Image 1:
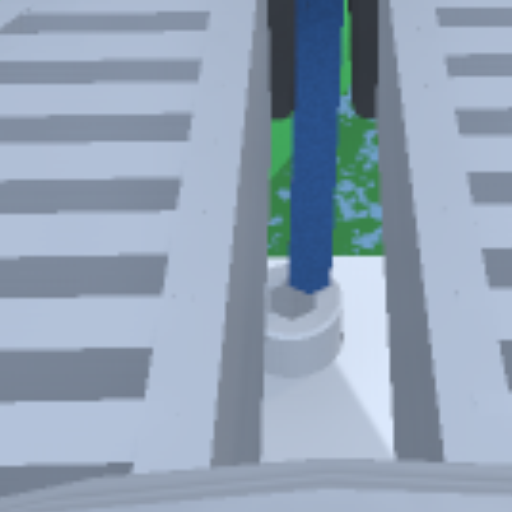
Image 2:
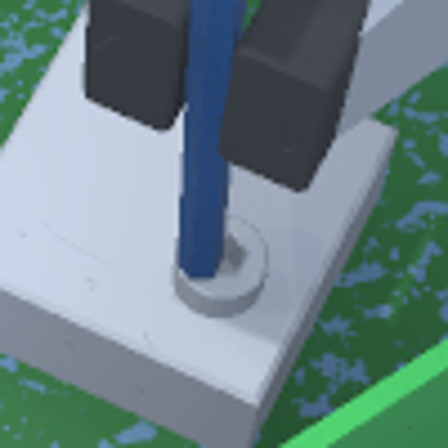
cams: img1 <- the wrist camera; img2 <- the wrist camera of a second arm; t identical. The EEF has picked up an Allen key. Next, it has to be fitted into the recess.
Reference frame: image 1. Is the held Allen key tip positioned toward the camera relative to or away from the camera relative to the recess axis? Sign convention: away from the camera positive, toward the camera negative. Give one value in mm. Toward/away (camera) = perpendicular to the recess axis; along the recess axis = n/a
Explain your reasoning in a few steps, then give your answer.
Image 1: tip at (309, 279), recess at (292, 297)
Image 2: tip at (199, 263), recess at (222, 254)
Let g be the gap along the axis, d the offset away from image 1's camera, and s the offset to the right in image 1
s ≈ 1.7 mm
In image 1 it looks 1.7 mm out along the axis: 0.7 g + 0.71 d - 0.01 s = 1.7
In image 2 it looks -1.3 mm out along the axis: 0.46 g - 0.86 d + 0.22 s = -1.3
Solving: g = 0.3 mm, d = 2.1 mm
Answer: 2.1
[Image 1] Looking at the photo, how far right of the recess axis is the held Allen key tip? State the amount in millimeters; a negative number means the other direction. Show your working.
Tip at (309, 279), recess at (292, 297)
Gap along the axis ≈ 0.2 mm
Pushed straight in, it lands at (309, 280)
Its miss has a component of 17.6 px right
Scale that way ≈ 10.06 px/mm
Offset = 17.6 / 10.06 = 1.7 mm
Answer: 1.7
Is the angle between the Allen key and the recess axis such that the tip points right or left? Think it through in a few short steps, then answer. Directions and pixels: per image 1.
Tip at (309, 279)
30 mm back along its center line: (319, 27)
If it were straight, that would be at (305, 29)
The difference has a component of 14.2 px right
At about 11.0 px/mm, that's 14.2 / 11.0 = 1.3 mm
Its rear end leans asin(1.3 / 30) = 2° that way, so its tip points left
Answer: left
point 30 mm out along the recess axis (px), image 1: (285, 45)
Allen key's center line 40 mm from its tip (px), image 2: (214, 61)
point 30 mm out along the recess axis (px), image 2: (249, 111)
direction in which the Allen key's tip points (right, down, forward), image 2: [0.05, 0.37, 0.93]
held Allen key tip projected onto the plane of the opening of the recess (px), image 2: (199, 264)
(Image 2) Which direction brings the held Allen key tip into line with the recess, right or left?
right
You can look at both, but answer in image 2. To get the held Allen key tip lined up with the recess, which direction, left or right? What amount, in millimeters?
right, 2.2 mm
